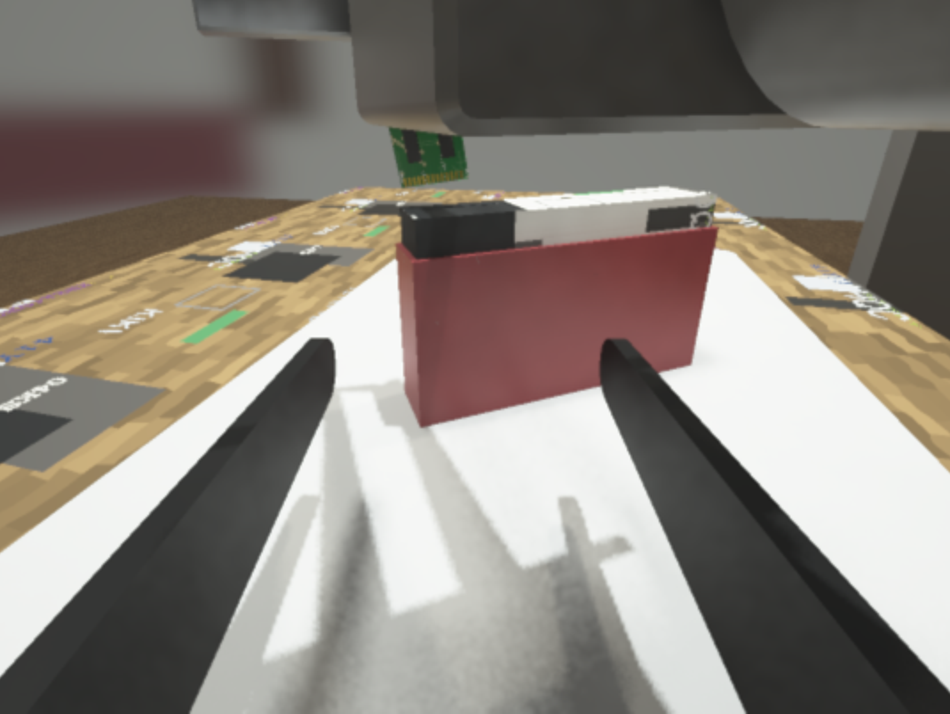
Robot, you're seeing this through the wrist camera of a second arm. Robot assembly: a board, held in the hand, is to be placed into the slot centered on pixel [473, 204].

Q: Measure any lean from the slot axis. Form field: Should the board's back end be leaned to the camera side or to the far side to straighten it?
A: The back end should be leaned 6° to the far side.
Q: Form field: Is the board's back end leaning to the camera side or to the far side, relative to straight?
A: The back end leans 6° to the camera side.
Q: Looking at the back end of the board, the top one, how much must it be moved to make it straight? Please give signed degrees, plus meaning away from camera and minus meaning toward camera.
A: +6°
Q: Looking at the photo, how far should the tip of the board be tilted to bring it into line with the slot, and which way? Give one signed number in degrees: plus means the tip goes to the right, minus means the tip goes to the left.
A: -9°
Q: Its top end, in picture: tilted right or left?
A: left
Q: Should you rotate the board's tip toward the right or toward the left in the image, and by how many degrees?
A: Toward the left, 9°
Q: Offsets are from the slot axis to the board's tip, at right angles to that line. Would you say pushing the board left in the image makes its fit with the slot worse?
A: Yes
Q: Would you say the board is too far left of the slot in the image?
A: Yes
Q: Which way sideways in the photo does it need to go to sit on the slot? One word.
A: right
